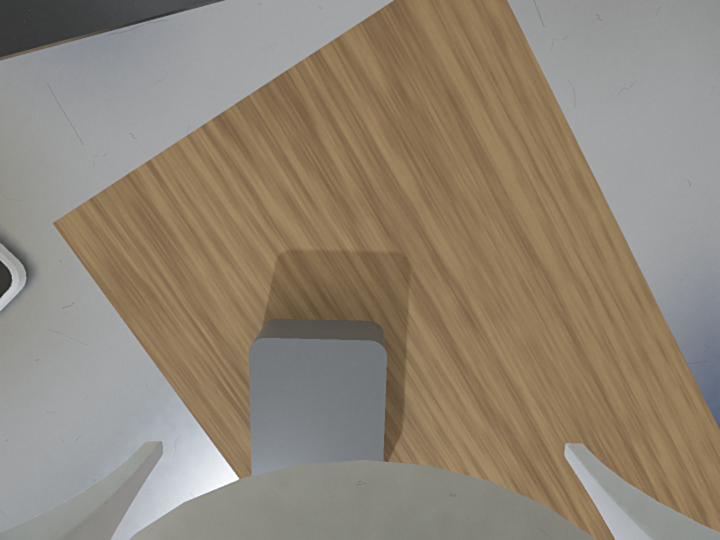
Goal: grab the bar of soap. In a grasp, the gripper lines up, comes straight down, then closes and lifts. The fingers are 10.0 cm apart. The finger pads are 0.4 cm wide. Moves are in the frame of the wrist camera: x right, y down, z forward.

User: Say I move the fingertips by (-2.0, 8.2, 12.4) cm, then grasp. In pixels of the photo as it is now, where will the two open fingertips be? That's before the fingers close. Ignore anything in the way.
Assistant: (221, 521) and (420, 522)

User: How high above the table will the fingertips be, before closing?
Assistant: 1.2 cm

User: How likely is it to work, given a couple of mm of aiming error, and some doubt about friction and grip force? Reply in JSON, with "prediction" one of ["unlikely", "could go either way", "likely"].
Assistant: {"prediction": "unlikely"}
